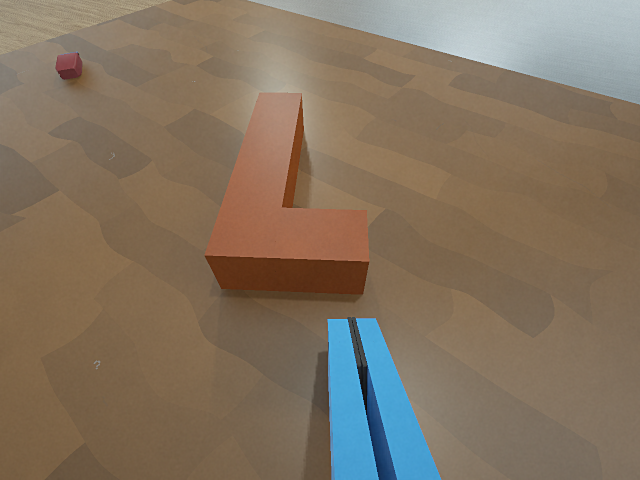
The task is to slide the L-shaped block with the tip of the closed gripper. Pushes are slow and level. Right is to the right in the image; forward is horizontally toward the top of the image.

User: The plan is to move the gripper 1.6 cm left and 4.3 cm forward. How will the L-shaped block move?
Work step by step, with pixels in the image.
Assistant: The push goes from [351, 345] to [308, 250].
In the image, it goes mostly up.
The center of mass is at [278, 189].
The push's line passes through the center of mass.
Pushing up, through the center of mass, slides it with almost no turn.
Answer: It slides along with almost no turn.
